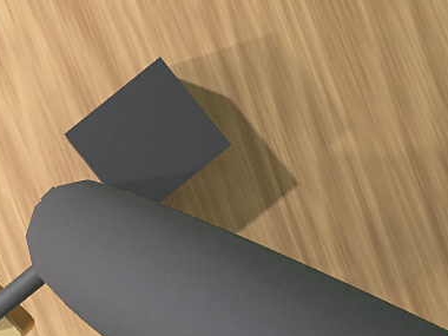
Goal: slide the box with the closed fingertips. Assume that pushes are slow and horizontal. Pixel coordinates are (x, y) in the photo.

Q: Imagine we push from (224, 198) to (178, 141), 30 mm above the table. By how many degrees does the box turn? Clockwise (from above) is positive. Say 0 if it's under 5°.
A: -15
